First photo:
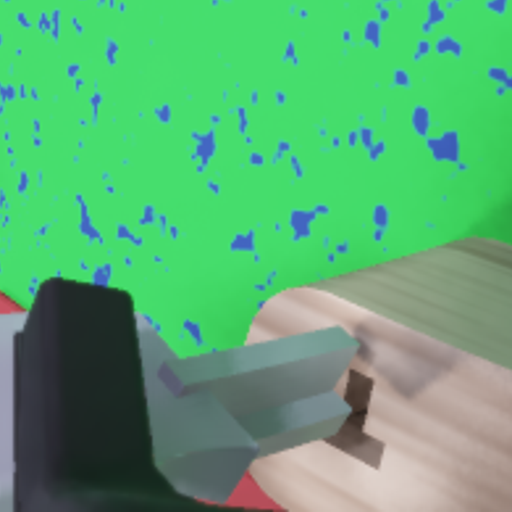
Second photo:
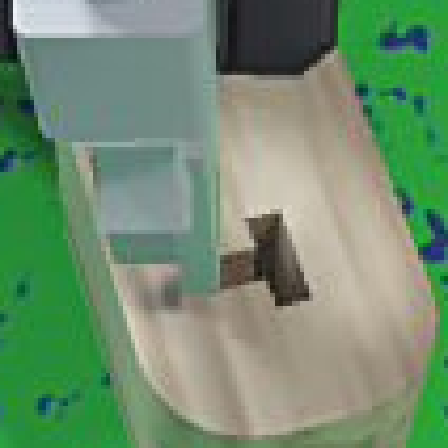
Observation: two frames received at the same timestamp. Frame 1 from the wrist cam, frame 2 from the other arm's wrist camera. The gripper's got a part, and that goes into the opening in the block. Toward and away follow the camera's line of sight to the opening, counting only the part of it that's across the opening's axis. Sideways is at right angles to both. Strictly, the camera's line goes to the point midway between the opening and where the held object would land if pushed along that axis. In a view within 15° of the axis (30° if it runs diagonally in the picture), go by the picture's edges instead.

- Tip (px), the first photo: [330, 369]
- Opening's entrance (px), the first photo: [353, 413]
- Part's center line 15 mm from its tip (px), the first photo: [218, 397]
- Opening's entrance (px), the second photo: [245, 266]
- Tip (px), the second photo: [167, 248]
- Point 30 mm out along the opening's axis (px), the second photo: [260, 73]
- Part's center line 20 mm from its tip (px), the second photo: [146, 124]
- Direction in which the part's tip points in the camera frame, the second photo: [0.04, 0.37, 0.93]
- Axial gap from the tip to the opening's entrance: 6.0 mm
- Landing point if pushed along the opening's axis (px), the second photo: [167, 281]
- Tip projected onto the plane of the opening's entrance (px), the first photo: [370, 354]

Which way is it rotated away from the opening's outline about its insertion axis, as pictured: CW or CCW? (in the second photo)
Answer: CW

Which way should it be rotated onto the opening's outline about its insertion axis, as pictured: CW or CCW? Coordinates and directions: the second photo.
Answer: CCW

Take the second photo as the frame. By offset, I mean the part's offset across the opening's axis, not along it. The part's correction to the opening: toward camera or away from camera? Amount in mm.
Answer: Away from camera, 1.7 mm.

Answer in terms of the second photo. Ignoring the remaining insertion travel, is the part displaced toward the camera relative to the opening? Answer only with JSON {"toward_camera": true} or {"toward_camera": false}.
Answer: {"toward_camera": true}

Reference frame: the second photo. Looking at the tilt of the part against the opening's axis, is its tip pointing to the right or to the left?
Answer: Right

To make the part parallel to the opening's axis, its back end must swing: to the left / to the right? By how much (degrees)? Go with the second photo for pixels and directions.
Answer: Right, 4.0°

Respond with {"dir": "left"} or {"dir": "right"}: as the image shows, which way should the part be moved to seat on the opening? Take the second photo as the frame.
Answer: {"dir": "right"}

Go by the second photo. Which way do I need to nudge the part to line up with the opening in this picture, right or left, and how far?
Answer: Right, 6.7 mm
